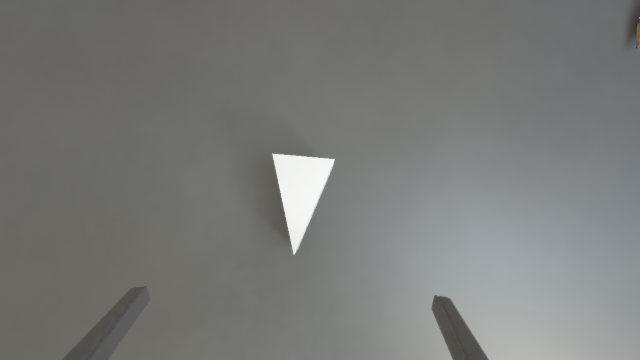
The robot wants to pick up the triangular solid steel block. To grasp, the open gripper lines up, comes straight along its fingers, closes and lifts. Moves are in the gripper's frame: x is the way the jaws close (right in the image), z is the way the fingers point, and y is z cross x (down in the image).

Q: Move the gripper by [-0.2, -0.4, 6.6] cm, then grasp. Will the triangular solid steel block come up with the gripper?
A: No.

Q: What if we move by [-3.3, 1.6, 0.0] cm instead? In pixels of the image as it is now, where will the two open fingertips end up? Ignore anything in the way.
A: [75, 320] and [344, 328]

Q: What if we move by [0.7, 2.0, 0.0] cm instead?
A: [176, 330] and [441, 338]
